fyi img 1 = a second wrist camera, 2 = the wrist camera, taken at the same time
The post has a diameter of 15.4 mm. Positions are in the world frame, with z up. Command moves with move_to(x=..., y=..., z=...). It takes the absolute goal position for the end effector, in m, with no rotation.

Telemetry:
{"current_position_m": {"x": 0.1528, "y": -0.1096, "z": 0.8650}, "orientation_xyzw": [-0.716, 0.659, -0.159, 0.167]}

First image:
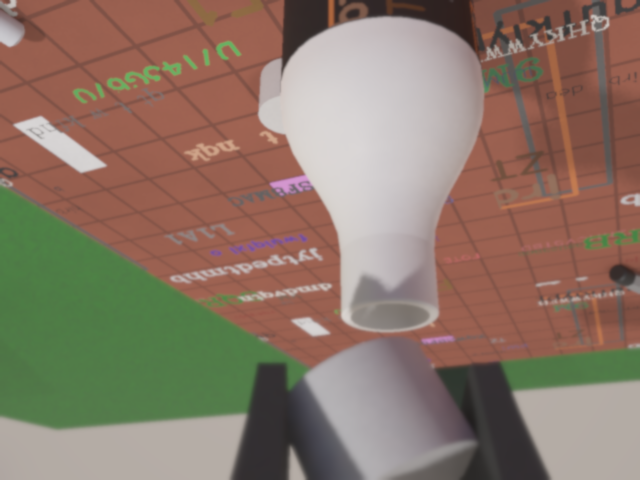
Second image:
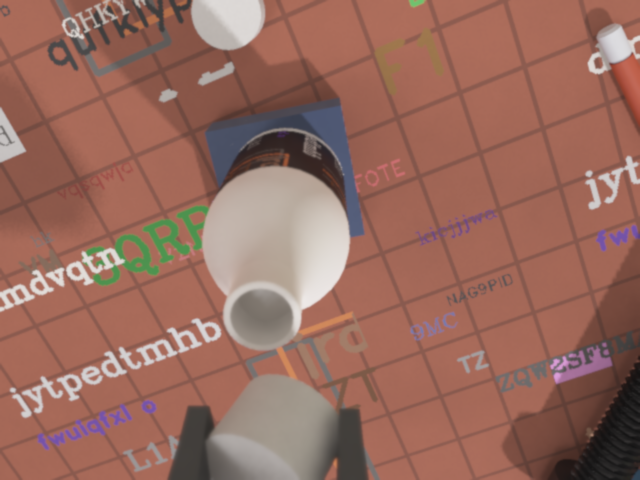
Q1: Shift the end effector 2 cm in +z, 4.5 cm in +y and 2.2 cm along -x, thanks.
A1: move_to(x=0.1308, y=-0.0646, z=0.8850)
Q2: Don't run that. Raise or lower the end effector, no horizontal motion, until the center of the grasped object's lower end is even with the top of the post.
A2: move_to(x=0.1528, y=-0.1096, z=0.8511)
